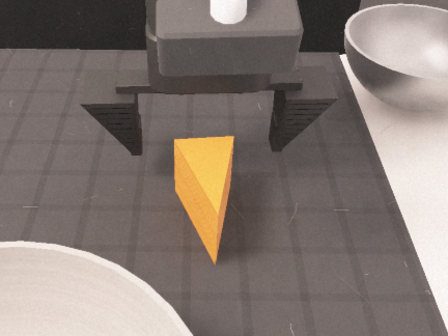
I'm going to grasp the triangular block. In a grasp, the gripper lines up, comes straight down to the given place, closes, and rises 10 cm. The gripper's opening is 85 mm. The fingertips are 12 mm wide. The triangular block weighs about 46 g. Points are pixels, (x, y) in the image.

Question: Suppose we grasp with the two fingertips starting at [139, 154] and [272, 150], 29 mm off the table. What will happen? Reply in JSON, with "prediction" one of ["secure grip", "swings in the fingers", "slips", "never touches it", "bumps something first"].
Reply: {"prediction": "secure grip"}
